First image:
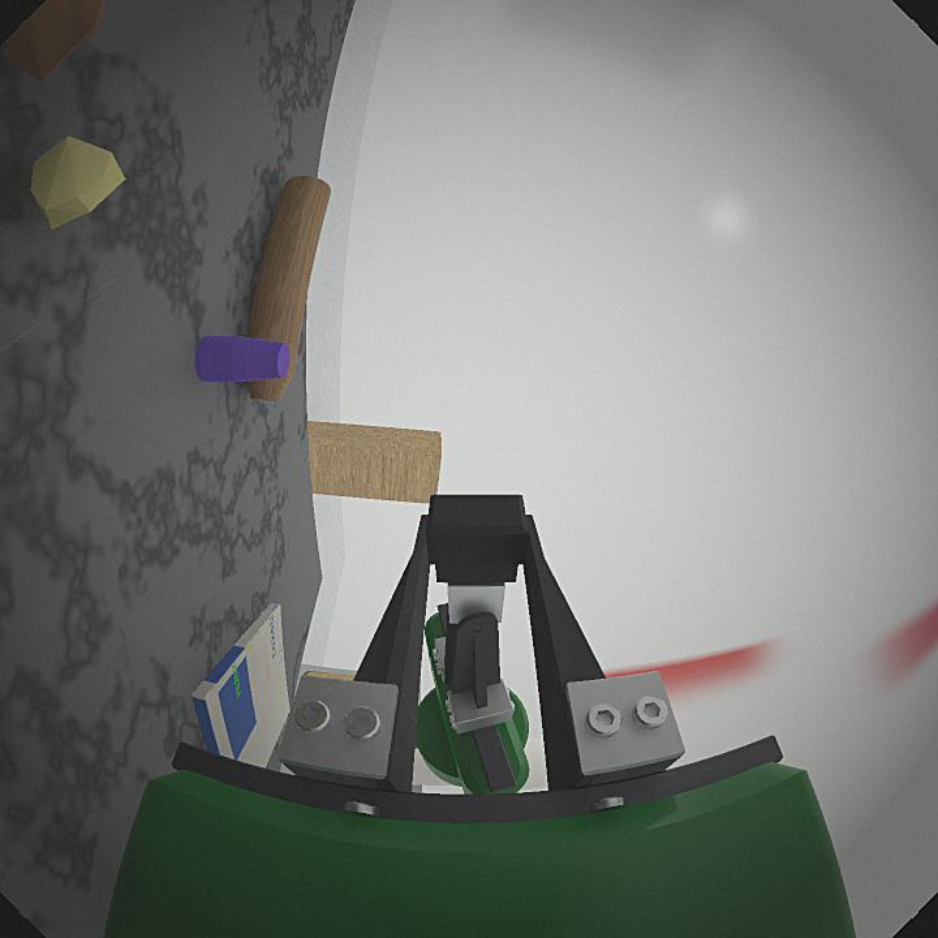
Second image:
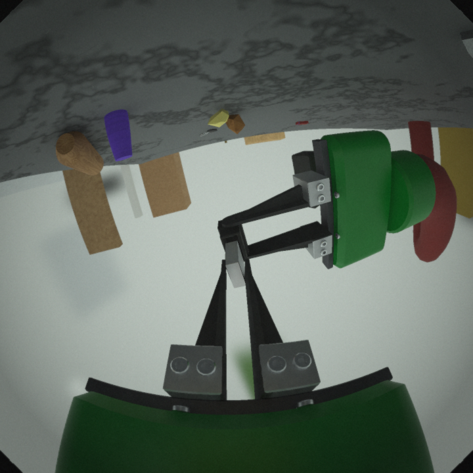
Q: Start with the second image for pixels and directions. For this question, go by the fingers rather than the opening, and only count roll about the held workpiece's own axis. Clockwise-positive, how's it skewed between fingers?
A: -15°

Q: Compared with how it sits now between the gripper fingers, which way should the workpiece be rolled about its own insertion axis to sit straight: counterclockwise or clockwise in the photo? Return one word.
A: clockwise
